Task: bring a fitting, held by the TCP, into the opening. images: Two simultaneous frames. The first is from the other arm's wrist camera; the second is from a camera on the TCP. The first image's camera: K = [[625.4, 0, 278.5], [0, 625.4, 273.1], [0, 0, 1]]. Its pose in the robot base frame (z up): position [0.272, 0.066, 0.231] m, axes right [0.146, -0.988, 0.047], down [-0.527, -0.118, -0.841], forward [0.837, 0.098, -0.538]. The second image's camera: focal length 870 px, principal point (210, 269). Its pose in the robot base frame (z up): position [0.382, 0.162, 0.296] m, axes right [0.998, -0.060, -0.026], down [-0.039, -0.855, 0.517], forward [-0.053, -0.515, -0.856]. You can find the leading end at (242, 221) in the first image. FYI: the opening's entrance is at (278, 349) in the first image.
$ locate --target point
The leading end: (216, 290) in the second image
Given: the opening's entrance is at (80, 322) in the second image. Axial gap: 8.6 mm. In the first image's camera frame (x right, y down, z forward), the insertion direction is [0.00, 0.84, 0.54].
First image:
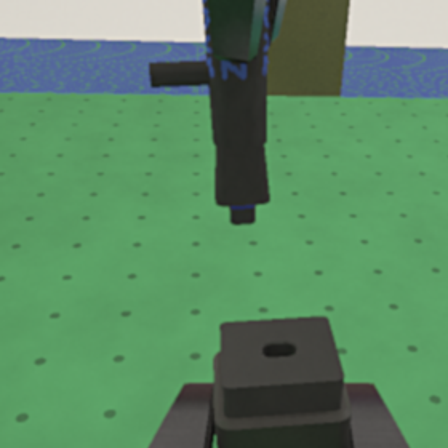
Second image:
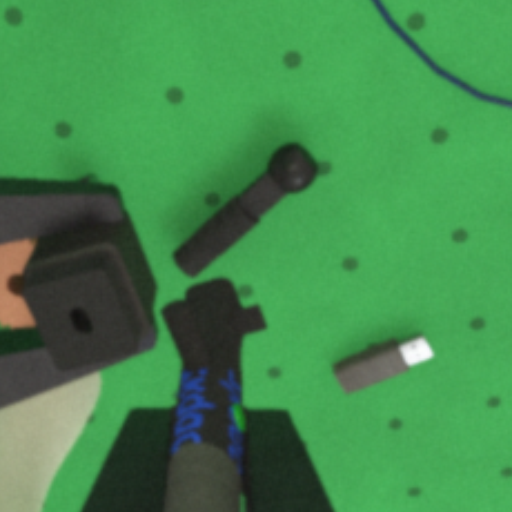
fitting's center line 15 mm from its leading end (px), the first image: (240, 146)
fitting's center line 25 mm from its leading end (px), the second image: (211, 379)
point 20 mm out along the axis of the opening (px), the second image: (59, 387)
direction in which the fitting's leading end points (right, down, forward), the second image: [0.04, -0.48, 0.88]
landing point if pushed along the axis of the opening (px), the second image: (218, 265)
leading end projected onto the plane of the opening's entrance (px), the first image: (244, 260)
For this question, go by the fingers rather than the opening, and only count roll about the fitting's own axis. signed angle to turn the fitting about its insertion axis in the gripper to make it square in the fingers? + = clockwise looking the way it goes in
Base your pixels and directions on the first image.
+20°
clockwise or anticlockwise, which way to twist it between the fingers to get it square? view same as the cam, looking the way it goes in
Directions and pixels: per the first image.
clockwise
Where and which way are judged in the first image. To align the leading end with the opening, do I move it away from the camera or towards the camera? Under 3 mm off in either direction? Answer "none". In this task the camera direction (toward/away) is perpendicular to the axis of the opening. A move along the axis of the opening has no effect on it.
towards
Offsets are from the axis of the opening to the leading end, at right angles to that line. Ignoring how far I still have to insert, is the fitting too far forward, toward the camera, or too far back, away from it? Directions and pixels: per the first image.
It's too far back.
